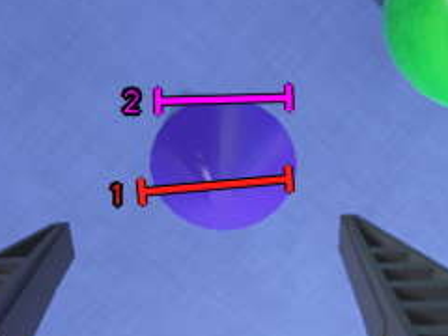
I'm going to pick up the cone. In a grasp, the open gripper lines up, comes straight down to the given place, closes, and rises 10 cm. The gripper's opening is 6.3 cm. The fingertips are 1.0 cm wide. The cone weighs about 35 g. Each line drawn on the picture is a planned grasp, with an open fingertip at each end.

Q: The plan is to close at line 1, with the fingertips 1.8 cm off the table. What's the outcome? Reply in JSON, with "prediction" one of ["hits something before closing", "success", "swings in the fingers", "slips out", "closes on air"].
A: {"prediction": "slips out"}
